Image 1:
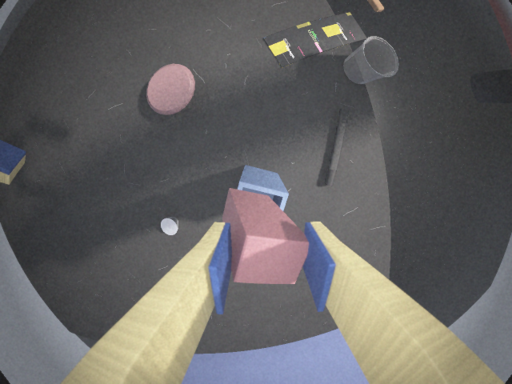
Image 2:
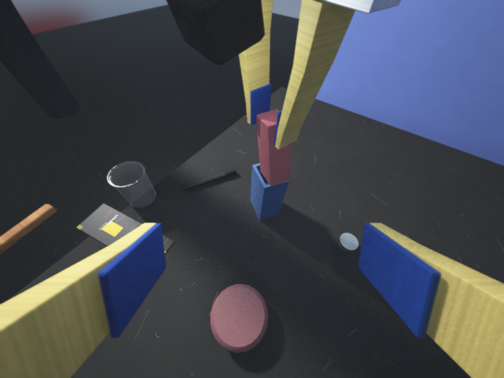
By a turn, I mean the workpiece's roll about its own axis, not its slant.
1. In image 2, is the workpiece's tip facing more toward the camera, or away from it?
away

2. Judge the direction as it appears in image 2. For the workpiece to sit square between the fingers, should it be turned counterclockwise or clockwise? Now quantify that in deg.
15° counterclockwise

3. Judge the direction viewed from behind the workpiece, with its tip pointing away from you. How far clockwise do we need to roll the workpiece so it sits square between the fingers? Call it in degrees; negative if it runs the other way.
-15

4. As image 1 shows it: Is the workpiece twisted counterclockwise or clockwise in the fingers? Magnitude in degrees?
15° clockwise
